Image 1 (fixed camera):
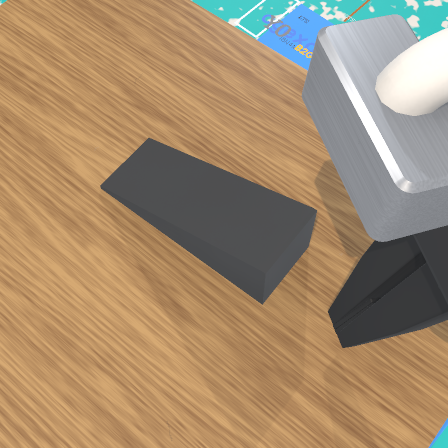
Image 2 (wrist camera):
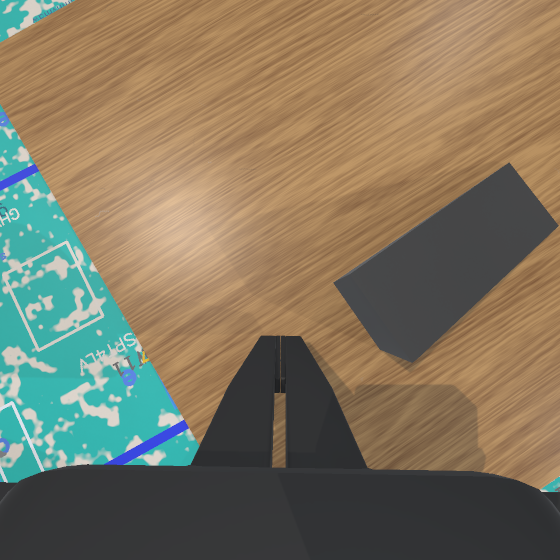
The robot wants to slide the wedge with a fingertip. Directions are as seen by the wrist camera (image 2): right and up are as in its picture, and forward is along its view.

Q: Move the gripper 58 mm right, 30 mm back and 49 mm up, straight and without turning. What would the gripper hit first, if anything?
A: The wedge
